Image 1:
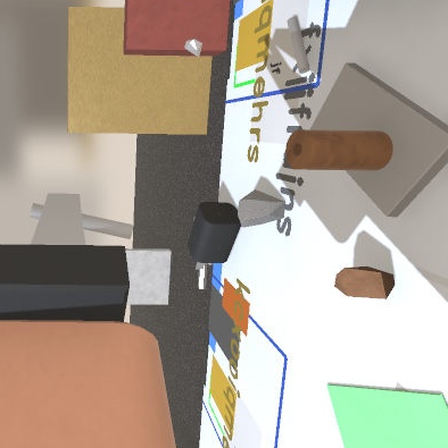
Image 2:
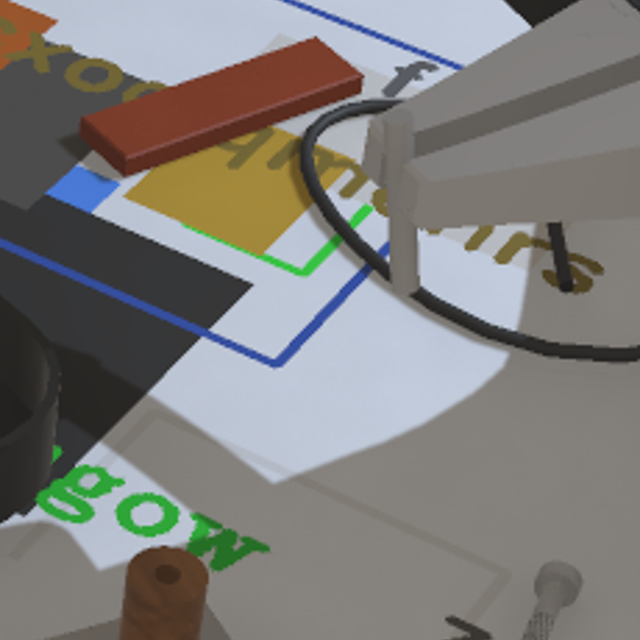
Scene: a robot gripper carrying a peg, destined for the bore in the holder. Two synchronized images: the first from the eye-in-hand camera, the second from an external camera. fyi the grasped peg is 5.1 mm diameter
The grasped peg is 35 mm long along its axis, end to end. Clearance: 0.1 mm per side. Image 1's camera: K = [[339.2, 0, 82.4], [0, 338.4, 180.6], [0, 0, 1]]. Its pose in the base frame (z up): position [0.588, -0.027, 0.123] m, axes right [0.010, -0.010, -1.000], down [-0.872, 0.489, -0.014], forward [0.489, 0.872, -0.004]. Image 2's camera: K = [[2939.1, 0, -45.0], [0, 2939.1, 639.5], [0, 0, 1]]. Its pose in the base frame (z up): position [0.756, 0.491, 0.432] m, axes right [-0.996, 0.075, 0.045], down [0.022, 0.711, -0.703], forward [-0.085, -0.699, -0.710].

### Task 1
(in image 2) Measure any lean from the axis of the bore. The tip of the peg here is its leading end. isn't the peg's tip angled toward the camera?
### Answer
yes

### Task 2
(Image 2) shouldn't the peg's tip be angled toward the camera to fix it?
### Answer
no

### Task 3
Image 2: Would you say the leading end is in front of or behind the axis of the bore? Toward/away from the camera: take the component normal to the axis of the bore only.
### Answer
behind

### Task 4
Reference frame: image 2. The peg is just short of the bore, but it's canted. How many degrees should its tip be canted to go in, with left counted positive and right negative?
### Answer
+11°

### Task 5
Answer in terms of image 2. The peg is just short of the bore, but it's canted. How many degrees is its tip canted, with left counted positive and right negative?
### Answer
-11°
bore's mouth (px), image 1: (297, 149)
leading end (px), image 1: (130, 231)
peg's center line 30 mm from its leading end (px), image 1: (45, 213)
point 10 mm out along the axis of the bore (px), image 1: (272, 149)
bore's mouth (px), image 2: (167, 574)
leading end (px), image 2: (405, 286)
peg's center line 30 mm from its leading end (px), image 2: (399, 140)
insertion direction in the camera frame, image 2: [-0.04, 0.70, 0.71]
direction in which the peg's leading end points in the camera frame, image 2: [0.13, 0.77, 0.63]
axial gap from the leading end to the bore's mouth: 69 mm
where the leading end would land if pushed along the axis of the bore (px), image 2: (351, 565)
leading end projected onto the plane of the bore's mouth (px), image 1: (331, 234)

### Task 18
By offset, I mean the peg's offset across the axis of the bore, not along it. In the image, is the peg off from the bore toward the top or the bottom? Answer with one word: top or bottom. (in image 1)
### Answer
bottom
